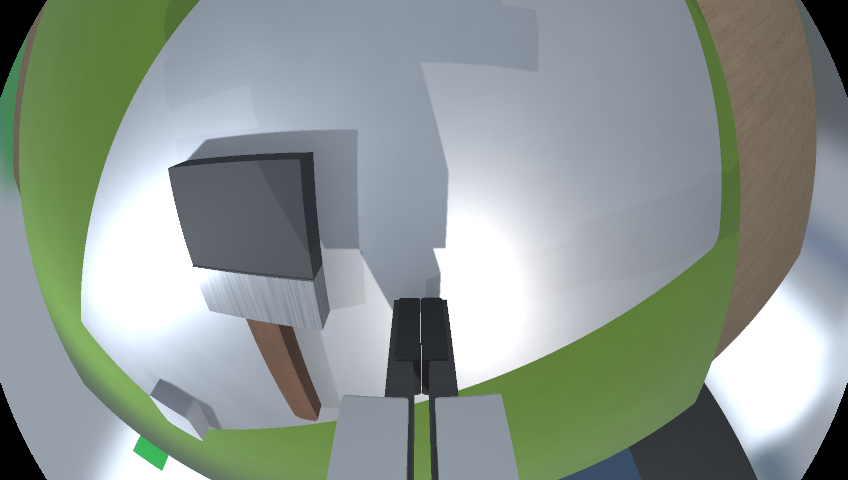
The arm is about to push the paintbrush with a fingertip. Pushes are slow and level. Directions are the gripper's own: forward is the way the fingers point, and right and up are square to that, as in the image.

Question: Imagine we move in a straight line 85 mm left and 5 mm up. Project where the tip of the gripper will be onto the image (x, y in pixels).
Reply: [238, 301]

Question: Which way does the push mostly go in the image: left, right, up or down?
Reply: left

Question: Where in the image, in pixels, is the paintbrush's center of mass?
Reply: [262, 301]

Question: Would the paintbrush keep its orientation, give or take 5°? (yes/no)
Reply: yes
